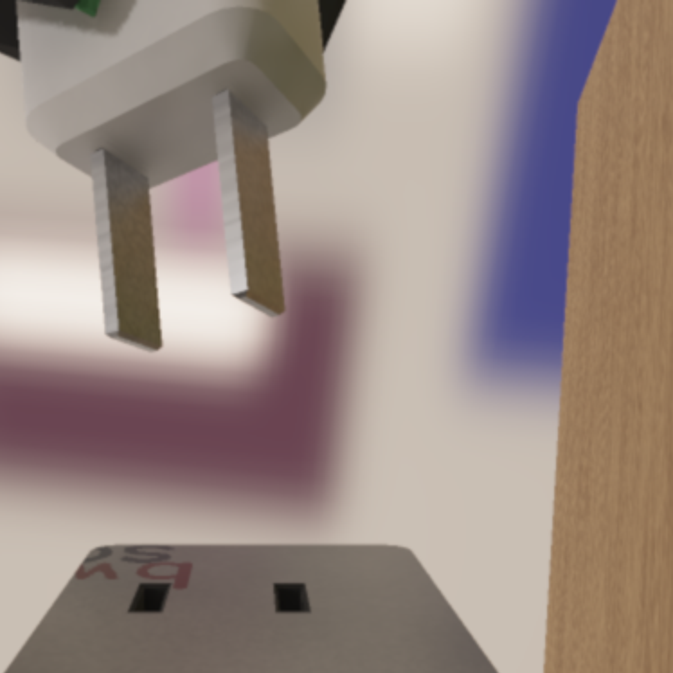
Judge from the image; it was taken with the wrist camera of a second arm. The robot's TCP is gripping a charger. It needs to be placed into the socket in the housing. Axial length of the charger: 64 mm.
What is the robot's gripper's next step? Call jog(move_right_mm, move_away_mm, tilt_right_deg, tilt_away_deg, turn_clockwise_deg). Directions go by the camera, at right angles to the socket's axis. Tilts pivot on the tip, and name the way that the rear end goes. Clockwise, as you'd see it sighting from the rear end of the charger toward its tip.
jog(2.0, -1.6, 4, -19, -29)
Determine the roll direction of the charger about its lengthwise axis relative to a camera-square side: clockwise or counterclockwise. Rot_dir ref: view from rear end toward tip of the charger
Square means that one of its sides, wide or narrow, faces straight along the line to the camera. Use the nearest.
Clockwise
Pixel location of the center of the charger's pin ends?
x=194, y=327
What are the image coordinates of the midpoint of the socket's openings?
x=220, y=596
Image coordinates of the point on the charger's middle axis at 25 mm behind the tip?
x=169, y=46
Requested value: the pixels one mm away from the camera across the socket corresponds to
3.8
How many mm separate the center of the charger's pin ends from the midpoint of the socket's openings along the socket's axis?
23.6 mm
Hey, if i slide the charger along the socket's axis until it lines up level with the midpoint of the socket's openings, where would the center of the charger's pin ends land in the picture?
x=199, y=591
